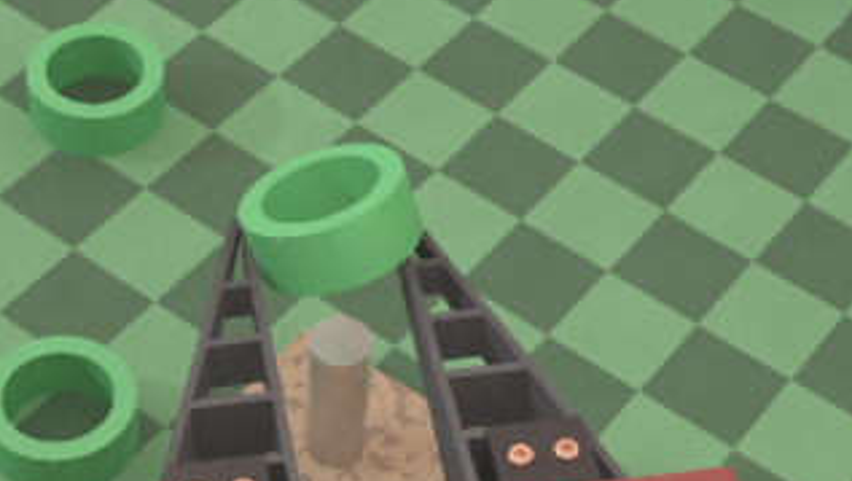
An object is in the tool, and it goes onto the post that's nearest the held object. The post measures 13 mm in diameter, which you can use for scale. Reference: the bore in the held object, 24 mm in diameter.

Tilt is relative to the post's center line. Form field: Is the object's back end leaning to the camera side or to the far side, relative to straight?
The back end leans 18° to the far side.
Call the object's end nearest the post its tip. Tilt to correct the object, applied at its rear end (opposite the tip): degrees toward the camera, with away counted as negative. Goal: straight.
18°
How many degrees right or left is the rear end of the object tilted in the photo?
20° left.
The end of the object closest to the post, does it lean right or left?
It leans right.
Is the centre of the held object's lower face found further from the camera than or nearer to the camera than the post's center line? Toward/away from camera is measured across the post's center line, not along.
Further
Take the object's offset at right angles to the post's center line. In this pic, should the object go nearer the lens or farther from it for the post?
Nearer
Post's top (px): [340, 340]
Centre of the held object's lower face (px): [341, 249]
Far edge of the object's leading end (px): [353, 205]
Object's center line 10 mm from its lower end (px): [326, 206]
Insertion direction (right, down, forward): [-0.05, 0.61, 0.79]
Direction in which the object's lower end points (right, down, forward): [0.28, 0.80, 0.53]
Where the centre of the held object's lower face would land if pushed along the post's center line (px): [337, 319]
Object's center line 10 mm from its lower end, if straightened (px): [343, 214]
